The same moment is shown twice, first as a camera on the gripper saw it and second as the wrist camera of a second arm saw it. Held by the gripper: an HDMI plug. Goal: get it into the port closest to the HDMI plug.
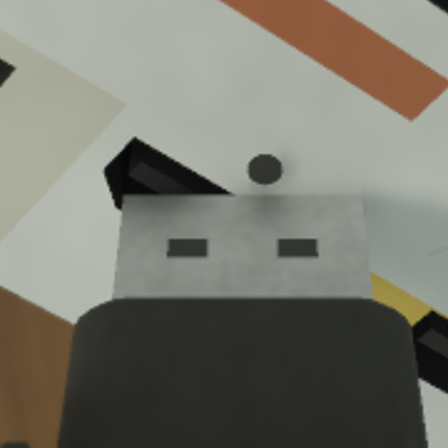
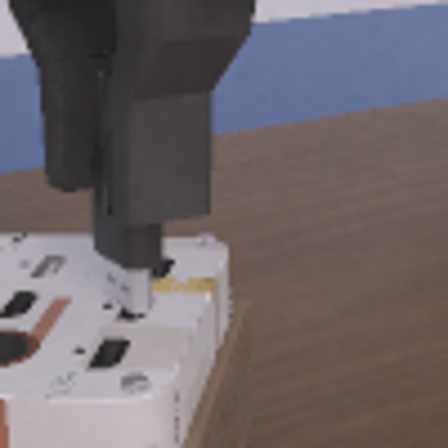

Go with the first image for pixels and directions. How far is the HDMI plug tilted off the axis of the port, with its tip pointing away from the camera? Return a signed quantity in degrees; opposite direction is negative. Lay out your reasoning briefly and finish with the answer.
Tip at (242, 220)
10 mm back along its center line: (242, 361)
If it were straight, that would be at (240, 358)
The difference has a component of 2.3 px further from the camera
At about 13.05 px/mm, that's 2.3 / 13.05 = 0.2 mm
Its back end leans asin(0.2 / 10) = 1° that way, so its tip points nearer to the camera
=> -1
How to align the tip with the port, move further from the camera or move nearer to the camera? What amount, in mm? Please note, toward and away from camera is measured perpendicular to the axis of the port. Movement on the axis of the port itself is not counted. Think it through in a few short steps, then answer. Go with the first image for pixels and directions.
The first image: tip at (242, 220), port at (209, 221)
The second image: tip at (129, 303), port at (136, 307)
Let g be the gap along the axis, d the offset away from the first image's camera, and s the offset to the right in the first image
s ≈ 2.0 mm
In the first image it looks -0.1 mm out along the axis: 0.7 g + 0.71 d - 0.01 s = -0.1
In the second image it looks -1.2 mm across the axis (right is positive): 0.92 d - 0.4 s = -1.2
Solving: g = 0.3 mm, d = -0.4 mm
=> further, 0.4 mm
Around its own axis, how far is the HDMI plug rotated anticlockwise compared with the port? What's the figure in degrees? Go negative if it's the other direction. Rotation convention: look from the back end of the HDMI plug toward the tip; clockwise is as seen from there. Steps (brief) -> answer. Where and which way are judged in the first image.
Across its tip, its midline runs from (125, 220) to (359, 220)
Matched to the port, that would run from (147, 167) to (333, 270)
So it's rolled about 37° anticlockwise
=> 37
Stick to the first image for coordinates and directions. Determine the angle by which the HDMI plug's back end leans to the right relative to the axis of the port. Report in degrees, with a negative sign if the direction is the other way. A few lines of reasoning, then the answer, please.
Tip at (242, 220)
10 mm back along its center line: (242, 361)
If it were straight, that would be at (240, 358)
The difference has a component of 2.5 px to the right
At about 18.89 px/mm, that's 2.5 / 18.89 = 0.1 mm
Its back end leans asin(0.1 / 10) = 1° that way, so its tip points to the left
=> 1
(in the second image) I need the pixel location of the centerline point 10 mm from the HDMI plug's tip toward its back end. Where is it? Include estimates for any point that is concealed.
(128, 252)
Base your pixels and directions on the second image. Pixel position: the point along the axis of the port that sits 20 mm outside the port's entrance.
(131, 205)
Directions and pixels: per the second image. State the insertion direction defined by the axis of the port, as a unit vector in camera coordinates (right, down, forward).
[0.03, 0.92, 0.38]
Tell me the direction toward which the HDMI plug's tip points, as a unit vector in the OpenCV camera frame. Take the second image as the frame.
[0.02, 0.93, 0.37]
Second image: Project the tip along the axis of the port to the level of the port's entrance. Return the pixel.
(129, 304)
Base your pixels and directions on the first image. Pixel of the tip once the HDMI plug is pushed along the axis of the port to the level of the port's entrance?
(242, 217)
